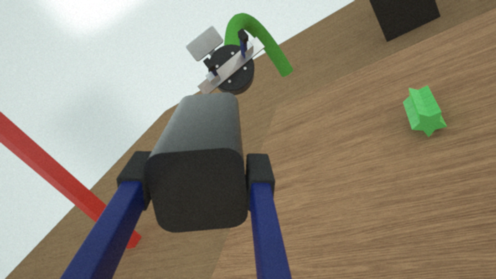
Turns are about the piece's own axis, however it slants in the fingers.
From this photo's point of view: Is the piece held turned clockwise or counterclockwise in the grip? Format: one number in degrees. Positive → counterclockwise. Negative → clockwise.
+7
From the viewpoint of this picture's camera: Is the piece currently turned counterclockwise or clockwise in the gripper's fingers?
Counterclockwise
